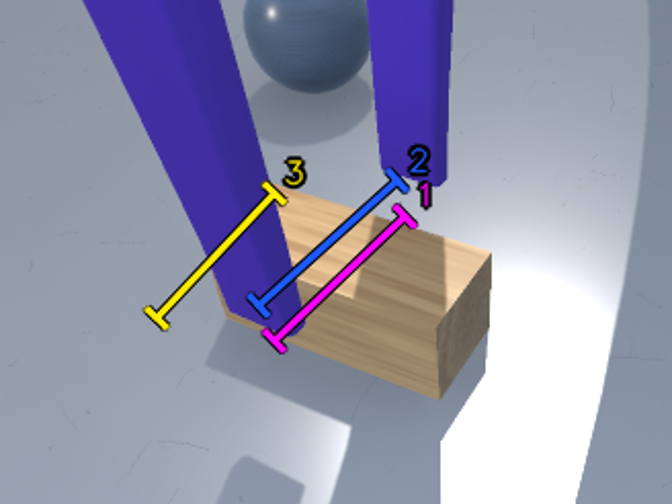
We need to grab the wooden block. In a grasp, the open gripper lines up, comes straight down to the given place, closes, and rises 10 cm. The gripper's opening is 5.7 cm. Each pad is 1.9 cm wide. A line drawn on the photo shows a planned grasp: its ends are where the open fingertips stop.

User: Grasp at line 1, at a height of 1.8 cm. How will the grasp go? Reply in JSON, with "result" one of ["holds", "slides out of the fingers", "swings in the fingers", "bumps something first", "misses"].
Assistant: {"result": "holds"}
